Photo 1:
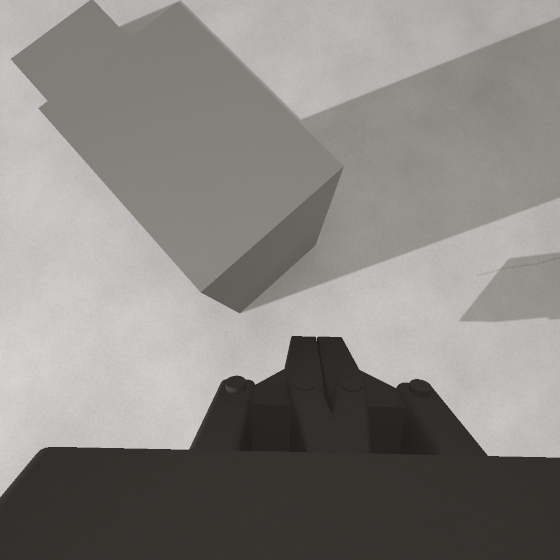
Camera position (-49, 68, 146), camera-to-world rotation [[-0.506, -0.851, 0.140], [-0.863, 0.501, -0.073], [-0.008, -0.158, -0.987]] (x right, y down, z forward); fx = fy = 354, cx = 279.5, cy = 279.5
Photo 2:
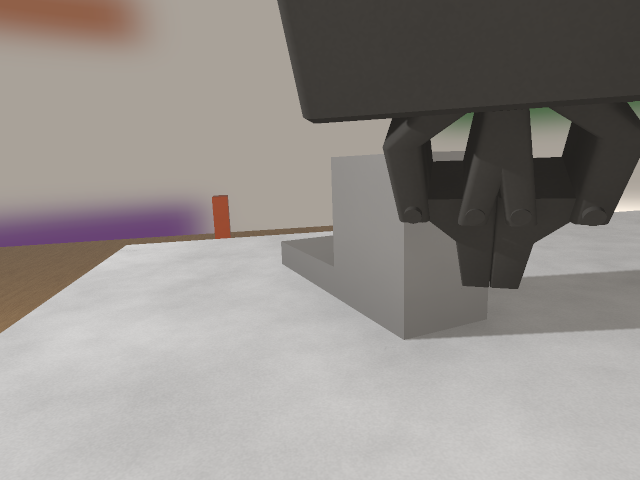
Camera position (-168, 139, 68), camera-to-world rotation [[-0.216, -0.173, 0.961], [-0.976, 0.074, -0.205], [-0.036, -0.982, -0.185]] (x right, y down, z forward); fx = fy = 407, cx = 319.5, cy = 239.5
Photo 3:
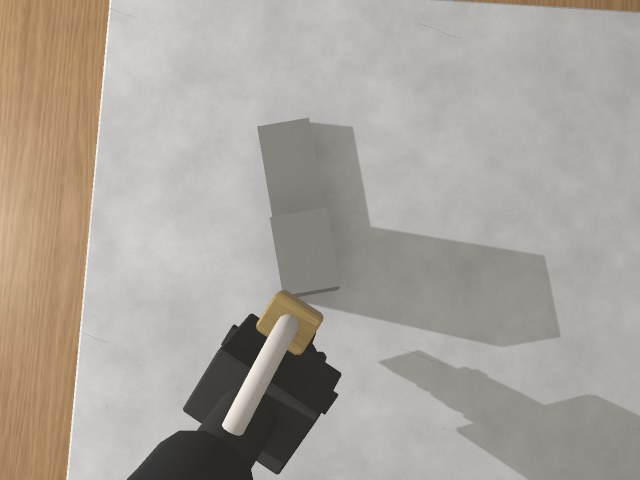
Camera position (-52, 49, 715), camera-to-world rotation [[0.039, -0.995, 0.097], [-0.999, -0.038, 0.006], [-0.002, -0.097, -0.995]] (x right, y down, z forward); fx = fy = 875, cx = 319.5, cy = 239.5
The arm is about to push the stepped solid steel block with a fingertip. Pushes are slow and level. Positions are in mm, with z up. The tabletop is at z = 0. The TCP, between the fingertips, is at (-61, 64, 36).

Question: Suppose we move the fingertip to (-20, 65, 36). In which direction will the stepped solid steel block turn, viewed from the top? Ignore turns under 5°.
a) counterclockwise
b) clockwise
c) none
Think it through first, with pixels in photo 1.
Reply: The push goes from (315, 365) to (245, 253).
In photo 1, it goes mostly up.
The center of mass is at (188, 169). Projected to the push's height, it's at (183, 160).
The push's line passes through the center of mass.
Pushing up, through the center of mass, slides it with almost no turn.
Answer: c

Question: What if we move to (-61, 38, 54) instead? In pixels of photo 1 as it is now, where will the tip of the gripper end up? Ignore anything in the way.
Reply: (407, 318)
